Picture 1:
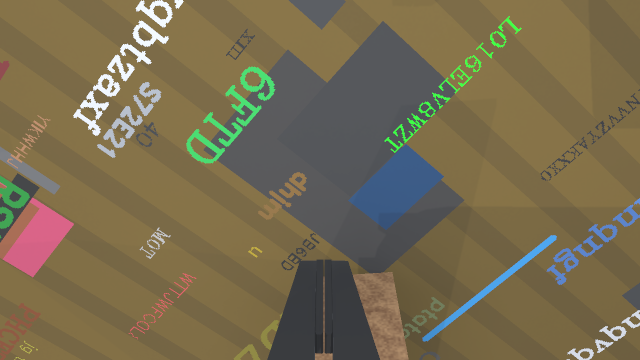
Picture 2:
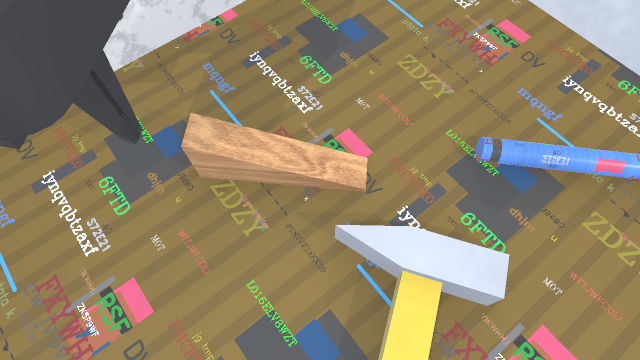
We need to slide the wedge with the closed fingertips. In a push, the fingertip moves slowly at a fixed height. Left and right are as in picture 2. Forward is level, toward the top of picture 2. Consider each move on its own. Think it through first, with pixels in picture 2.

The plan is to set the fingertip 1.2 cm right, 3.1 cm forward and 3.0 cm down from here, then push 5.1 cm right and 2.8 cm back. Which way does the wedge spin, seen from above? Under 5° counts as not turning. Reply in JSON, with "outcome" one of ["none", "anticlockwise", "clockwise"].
Center of mass: (258, 156)
Path: (180, 122) to (250, 157)
The line of the push goes through the center of mass.
The fingertip meets that side 66° from head-on, so it slides along it, and the force ends up right of the center of mass.
That turns it counterclockwise.
Answer: {"outcome": "anticlockwise"}

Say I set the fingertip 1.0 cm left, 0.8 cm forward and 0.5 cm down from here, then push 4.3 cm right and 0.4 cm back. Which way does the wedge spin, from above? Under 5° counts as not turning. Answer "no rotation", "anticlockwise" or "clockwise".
Center of mass: (258, 156)
Path: (126, 131) to (195, 137)
The line of the push goes through the center of mass.
That leaves almost no lever to turn it.
Answer: no rotation
